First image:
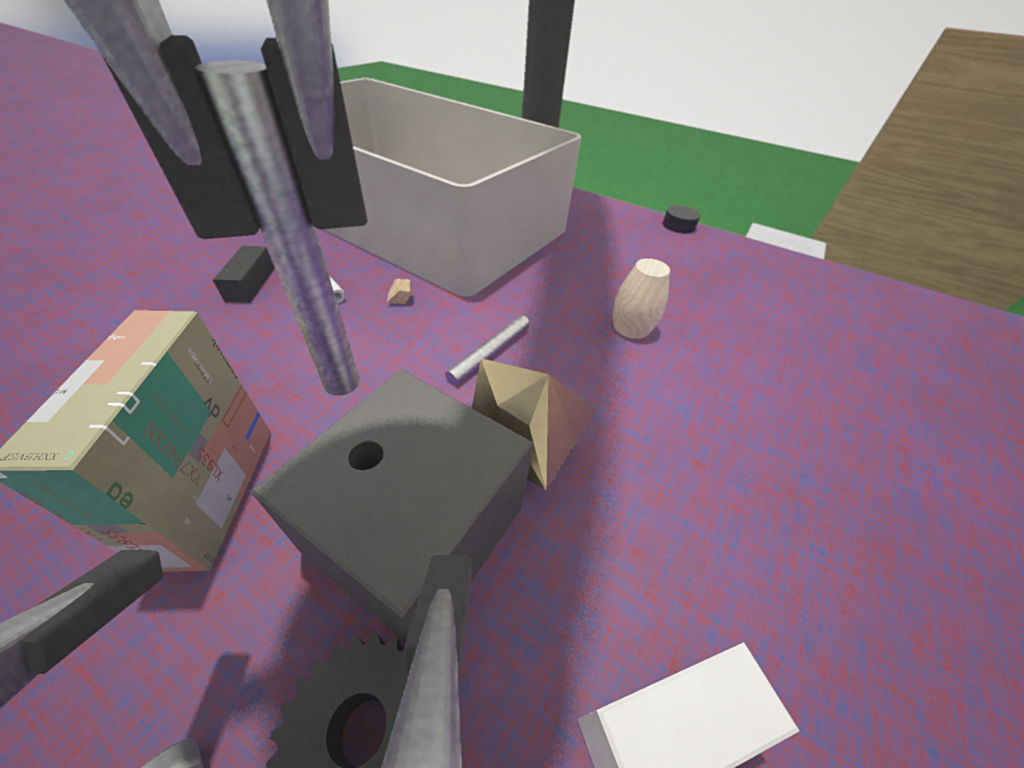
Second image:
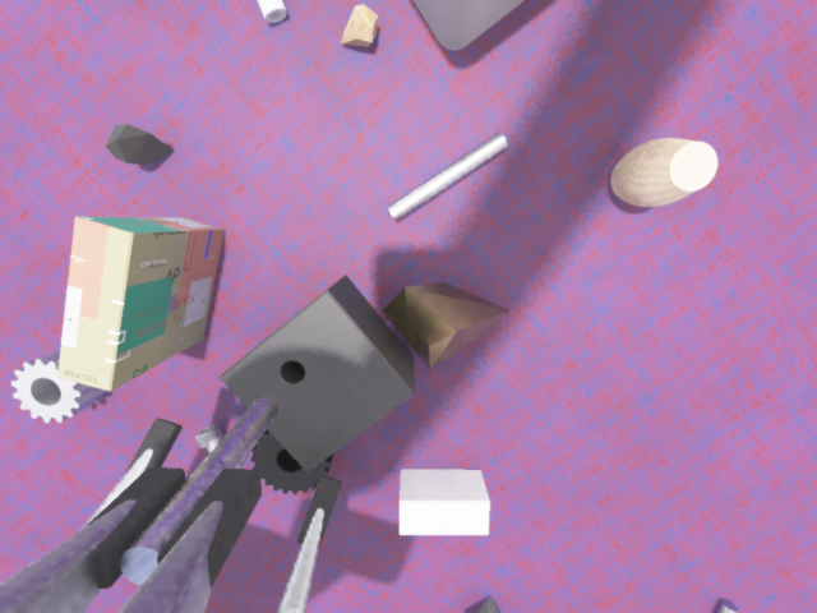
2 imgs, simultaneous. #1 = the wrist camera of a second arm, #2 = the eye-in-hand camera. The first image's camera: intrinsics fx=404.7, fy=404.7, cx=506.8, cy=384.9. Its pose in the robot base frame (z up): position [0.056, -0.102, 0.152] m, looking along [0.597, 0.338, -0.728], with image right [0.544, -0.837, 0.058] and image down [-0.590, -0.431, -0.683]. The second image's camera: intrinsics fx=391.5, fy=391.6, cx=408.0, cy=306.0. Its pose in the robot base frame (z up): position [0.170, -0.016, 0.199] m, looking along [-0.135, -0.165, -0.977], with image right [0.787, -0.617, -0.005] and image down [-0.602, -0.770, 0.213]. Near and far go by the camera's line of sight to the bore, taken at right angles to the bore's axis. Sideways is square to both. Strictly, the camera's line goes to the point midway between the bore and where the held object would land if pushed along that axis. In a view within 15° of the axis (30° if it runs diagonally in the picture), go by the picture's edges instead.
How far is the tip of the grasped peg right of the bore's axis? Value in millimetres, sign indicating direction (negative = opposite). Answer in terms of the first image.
0.4
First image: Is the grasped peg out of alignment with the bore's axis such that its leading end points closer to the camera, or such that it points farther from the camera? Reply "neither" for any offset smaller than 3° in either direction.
neither
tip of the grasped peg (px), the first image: [342, 382]
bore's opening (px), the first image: [365, 454]
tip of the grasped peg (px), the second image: [265, 408]
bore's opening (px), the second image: [292, 372]
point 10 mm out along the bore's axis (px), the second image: [284, 382]
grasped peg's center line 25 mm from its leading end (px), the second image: [233, 450]
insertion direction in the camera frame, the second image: [0.01, -0.21, 0.98]
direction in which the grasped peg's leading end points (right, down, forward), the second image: [0.00, -0.21, 0.98]
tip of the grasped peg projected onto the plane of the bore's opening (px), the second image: [293, 372]
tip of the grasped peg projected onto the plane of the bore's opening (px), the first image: [367, 454]
